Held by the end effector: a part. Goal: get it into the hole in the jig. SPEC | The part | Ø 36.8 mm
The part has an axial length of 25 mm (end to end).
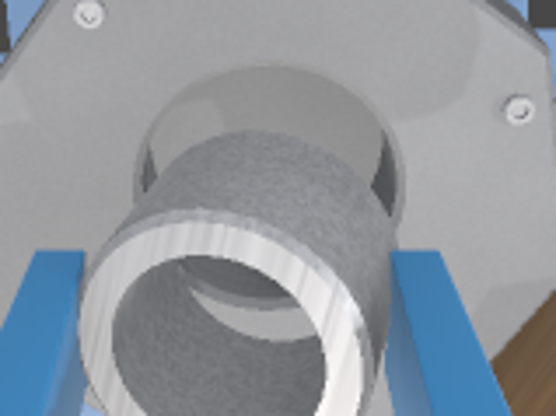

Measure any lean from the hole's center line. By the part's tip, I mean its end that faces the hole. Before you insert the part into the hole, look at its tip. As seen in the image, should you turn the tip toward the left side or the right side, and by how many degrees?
The left side, 15 degrees

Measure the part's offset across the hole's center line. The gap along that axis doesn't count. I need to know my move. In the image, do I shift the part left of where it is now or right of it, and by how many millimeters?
Right of it, 1.0 mm

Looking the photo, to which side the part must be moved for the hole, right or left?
Right

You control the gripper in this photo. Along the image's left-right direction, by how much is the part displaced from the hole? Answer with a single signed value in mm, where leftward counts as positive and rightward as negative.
+1.0 mm

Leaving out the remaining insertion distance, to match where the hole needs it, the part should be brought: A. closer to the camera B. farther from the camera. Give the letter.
A
